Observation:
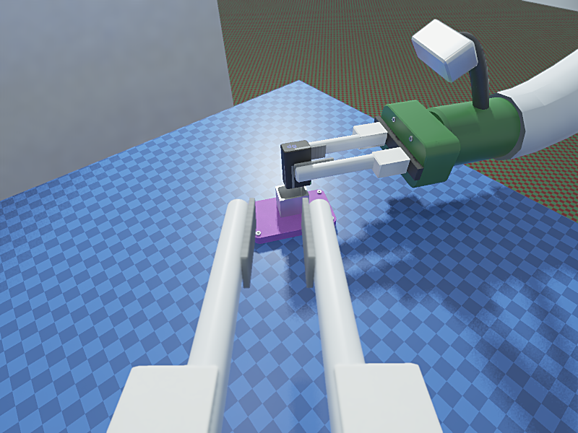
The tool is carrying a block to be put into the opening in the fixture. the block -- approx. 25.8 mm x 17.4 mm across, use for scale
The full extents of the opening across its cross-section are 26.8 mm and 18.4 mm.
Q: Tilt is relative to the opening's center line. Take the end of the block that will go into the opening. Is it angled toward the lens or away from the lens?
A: Toward the lens

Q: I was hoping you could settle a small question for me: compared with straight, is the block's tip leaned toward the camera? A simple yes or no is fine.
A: Yes

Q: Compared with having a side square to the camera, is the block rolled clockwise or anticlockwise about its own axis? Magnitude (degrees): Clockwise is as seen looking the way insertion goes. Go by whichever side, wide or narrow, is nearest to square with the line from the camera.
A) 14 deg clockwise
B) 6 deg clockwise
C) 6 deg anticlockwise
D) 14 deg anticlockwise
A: D

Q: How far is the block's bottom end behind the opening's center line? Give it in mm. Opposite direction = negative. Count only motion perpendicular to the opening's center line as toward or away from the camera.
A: 1.5

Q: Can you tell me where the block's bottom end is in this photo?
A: (296, 182)

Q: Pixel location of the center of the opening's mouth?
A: (291, 190)

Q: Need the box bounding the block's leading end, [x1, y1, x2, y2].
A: [283, 176, 311, 189]

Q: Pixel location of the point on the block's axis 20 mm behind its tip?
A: (296, 165)

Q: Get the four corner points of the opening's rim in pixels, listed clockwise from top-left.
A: (277, 187), (302, 182), (307, 194), (281, 199)

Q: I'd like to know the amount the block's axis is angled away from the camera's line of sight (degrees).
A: 55

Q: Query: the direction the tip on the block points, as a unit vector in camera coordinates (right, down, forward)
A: [0.05, 0.77, 0.64]

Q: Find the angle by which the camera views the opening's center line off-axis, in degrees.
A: 47

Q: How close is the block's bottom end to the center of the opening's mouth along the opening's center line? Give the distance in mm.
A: 9.3 mm

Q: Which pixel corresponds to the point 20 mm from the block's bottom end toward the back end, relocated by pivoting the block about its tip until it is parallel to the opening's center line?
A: (296, 167)

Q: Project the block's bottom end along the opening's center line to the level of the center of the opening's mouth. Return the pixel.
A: (296, 189)
